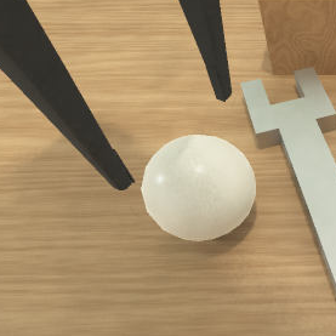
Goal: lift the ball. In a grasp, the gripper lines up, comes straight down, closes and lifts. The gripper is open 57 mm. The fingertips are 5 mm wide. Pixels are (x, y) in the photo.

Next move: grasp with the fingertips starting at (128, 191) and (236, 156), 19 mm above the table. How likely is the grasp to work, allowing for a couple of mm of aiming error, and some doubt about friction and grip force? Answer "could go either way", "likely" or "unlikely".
unlikely
